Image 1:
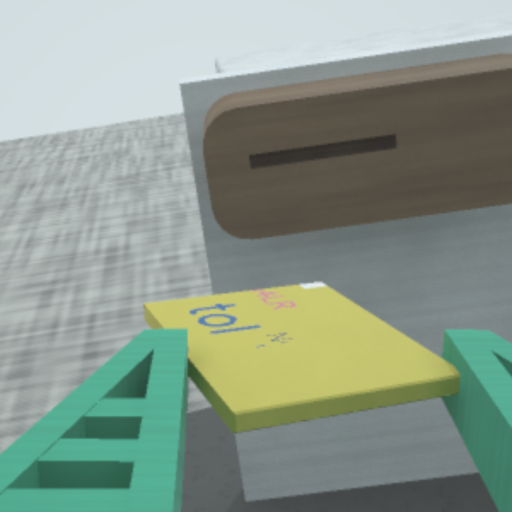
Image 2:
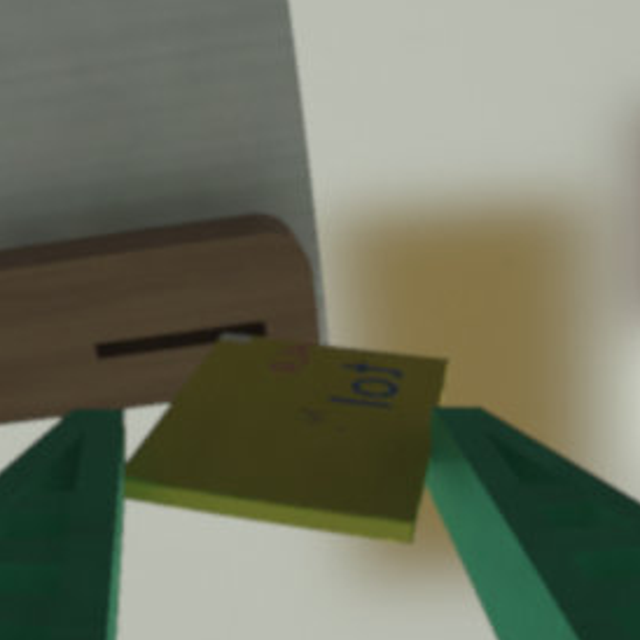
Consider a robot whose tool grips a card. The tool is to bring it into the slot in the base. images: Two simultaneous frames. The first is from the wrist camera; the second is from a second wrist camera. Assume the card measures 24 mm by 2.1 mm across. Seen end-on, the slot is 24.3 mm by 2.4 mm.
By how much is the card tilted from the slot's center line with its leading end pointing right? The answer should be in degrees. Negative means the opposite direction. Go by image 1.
-19.5
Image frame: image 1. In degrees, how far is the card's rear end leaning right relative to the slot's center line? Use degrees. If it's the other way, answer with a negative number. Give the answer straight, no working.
19.5
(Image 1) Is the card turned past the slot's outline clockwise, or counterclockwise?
clockwise
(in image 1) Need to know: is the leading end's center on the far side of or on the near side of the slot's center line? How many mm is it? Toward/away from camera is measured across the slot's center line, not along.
far side, 6 mm
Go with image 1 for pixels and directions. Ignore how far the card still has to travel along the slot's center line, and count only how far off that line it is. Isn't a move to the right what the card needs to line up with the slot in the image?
Yes
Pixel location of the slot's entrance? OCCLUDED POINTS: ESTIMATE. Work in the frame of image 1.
(322, 151)
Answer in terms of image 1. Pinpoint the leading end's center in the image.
(235, 299)
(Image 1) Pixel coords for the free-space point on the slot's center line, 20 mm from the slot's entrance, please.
(340, 184)
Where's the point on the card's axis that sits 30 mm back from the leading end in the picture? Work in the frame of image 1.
(345, 394)
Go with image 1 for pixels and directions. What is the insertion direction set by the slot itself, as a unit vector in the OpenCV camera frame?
[0.00, -0.33, 0.95]
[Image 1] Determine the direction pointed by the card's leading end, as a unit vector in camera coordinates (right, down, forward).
[-0.33, -0.23, 0.92]
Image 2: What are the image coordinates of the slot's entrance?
(180, 340)
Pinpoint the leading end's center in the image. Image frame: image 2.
(334, 354)
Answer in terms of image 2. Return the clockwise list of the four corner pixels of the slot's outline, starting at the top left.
(94, 343), (265, 320), (267, 336), (97, 359)
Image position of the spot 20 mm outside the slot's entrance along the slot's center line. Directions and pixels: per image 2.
(183, 390)
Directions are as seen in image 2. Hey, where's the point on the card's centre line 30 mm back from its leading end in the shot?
(266, 499)
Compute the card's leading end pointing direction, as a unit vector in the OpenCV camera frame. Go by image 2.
[0.33, -0.33, 0.89]
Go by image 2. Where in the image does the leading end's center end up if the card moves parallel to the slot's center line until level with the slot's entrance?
(292, 268)
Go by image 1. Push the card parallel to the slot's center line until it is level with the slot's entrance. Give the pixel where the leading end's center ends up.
(229, 211)
